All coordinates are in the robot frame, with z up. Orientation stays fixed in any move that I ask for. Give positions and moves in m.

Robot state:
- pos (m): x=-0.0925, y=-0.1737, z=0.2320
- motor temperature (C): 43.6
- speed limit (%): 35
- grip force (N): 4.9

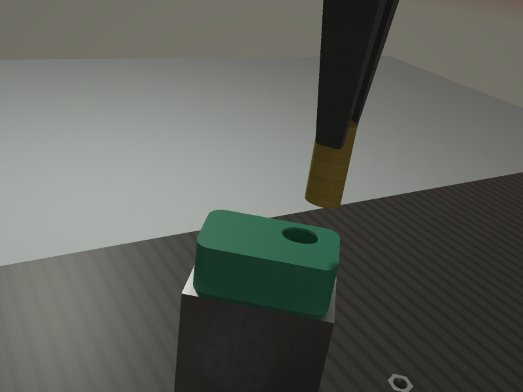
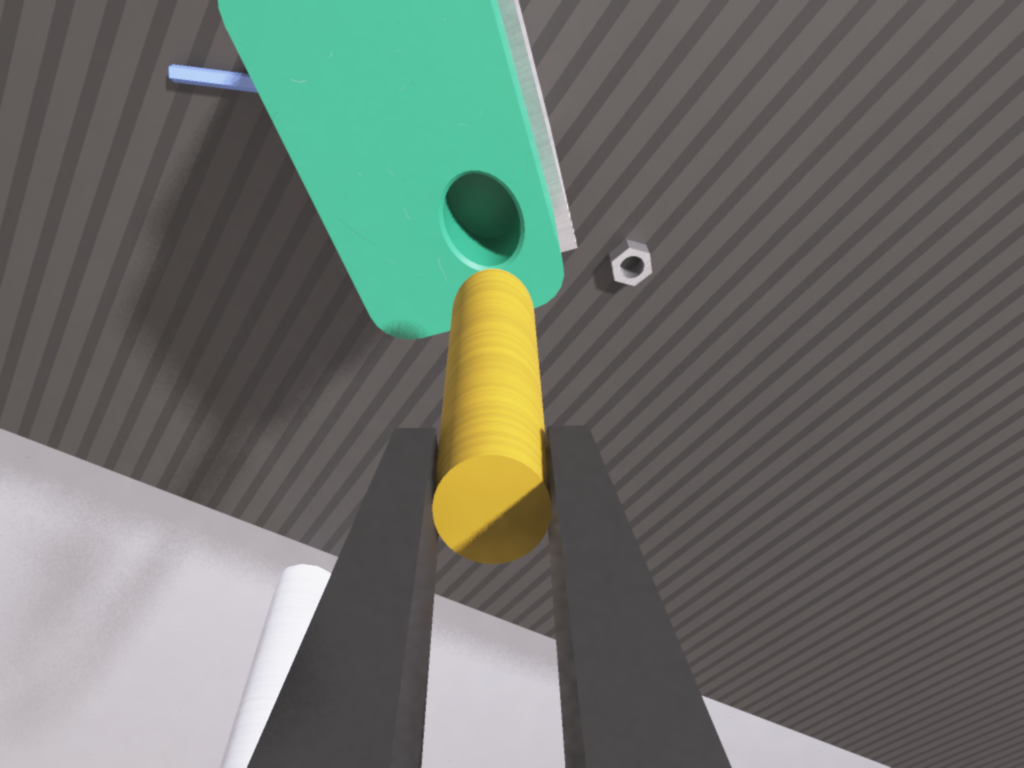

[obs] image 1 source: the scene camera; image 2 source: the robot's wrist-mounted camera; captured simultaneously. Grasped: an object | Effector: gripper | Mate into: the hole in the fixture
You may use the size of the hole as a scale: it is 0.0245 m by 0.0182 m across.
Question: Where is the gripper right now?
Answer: x=-0.0925, y=-0.1737, z=0.2320

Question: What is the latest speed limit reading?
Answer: 35%
